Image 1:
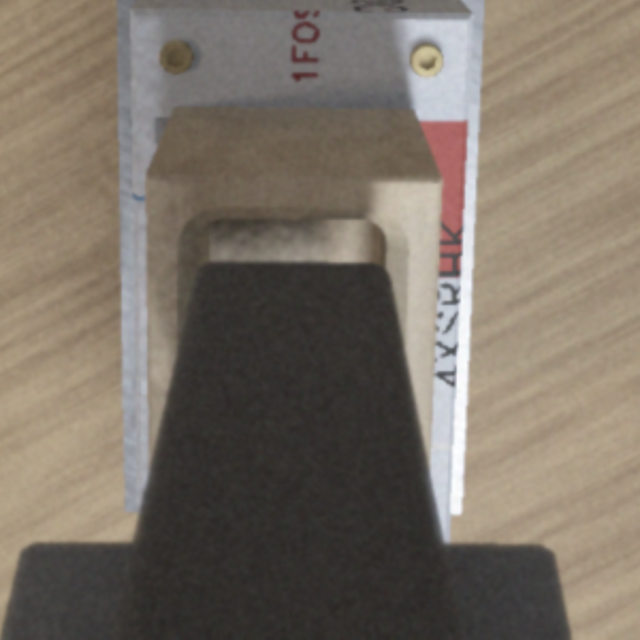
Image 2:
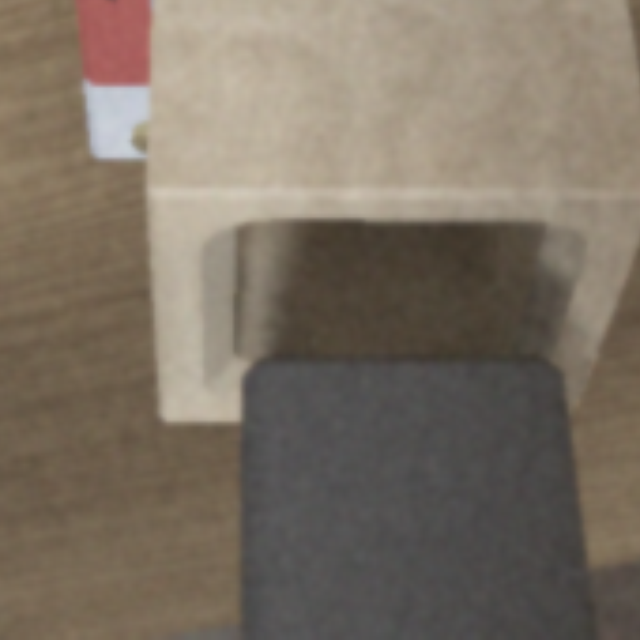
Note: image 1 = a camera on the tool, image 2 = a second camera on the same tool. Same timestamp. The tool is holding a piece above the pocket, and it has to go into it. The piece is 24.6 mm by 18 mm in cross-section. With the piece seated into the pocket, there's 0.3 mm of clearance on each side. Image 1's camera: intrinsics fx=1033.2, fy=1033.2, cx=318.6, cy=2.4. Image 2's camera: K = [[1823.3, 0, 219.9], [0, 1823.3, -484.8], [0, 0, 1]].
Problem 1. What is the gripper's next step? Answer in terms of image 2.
It's lined up and straight, so guide it straight in.
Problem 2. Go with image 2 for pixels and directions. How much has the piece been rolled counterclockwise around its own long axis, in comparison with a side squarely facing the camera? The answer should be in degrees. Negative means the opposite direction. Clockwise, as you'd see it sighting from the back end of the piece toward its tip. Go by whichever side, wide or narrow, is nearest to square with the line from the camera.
-5
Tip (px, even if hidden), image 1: [291, 382]
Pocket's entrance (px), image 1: [291, 347]
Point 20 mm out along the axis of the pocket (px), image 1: [290, 473]
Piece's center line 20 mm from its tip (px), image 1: [289, 526]
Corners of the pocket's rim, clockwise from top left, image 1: [197, 226], [389, 227], [382, 463], [197, 462]
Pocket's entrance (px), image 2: [383, 321]
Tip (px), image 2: [389, 427]
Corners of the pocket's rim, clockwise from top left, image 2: [235, 234], [558, 235], [509, 396], [233, 396]
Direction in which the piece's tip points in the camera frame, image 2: [0.00, -0.71, 0.71]
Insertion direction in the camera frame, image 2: [0.00, -0.70, 0.71]
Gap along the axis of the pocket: 6.3 mm
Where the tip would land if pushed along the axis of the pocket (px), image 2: [383, 321]
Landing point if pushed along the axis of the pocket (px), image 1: [291, 348]
